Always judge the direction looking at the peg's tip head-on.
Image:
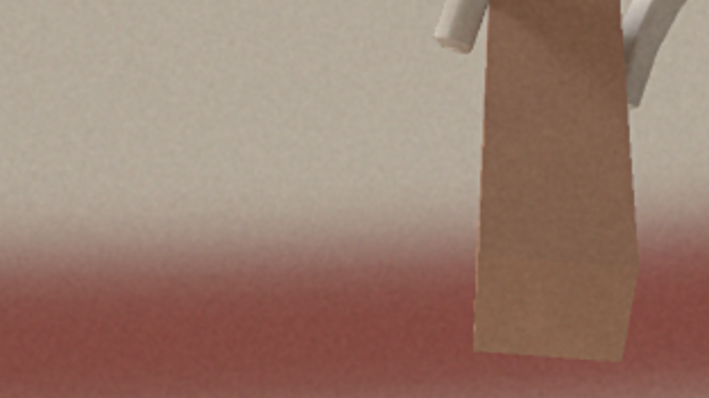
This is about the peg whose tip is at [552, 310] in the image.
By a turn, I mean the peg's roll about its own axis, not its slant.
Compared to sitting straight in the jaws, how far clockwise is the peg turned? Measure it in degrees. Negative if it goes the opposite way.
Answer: -26
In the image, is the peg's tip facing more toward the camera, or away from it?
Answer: toward
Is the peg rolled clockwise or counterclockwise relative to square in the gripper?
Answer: counterclockwise
